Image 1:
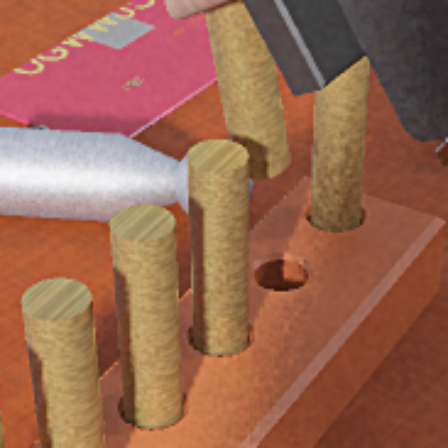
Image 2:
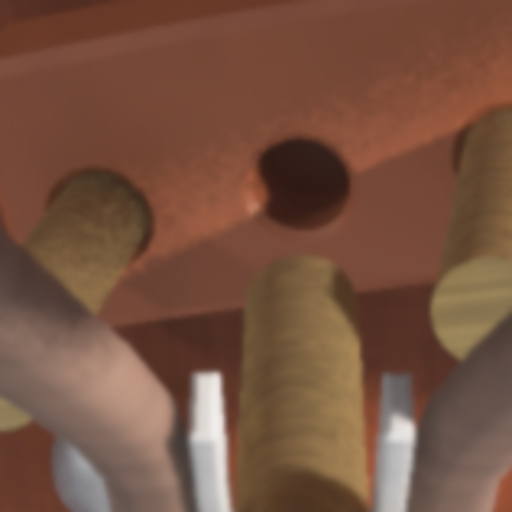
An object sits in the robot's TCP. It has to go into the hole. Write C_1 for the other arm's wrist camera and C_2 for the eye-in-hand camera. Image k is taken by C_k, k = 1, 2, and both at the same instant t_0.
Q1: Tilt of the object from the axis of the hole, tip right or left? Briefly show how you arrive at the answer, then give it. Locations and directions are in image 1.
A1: Tip at (262, 162)
30 mm back along its center line: (237, 18)
If it were straight, that would be at (263, 10)
The difference has a component of 25.8 px left
At about 5.9 px/mm, that's 25.8 / 5.9 = 4.4 mm
Its rear end leans asin(4.4 / 30) = 8° that way, so its tip points right
Answer: right

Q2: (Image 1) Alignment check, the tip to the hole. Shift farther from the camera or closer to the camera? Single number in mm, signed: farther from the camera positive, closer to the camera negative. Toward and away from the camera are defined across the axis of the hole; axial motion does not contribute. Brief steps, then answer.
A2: Image 1: tip at (262, 162), hole at (281, 271)
Image 2: tip at (301, 304), hole at (299, 188)
Let g be the gap along the axis, d the offset away from image 1's camera, and s the offset to the right in image 1
s ≈ -3.8 mm
In image 1 it looks 20.0 mm out along the axis: 0.81 g + 0.59 d = 20.0
In image 2 it looks 10.0 mm out along the axis: 0.39 g + 0.82 d - 0.42 s = 10.0
Solving: g = 26.4 mm, d = -2.3 mm
Answer: 2.3

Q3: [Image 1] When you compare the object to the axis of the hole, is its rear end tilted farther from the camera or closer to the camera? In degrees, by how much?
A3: 4° closer

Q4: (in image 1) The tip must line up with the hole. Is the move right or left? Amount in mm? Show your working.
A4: Tip at (262, 162), hole at (281, 271)
Gap along the axis ≈ 26.5 mm
Pushed straight in, it lands at (261, 278)
Its miss has a component of 19.4 px left
Scale that way ≈ 5.08 px/mm
Offset = 19.4 / 5.08 = 3.8 mm
Answer: 3.8 mm right
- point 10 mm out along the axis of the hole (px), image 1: (281, 229)
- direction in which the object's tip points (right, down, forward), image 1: [0.15, 0.69, 0.71]
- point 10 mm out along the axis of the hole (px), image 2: (284, 222)
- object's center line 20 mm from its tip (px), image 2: (301, 417)
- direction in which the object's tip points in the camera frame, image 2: [0.00, -0.65, 0.76]
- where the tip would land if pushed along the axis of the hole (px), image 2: (339, 201)

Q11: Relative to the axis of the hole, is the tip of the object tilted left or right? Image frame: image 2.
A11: left
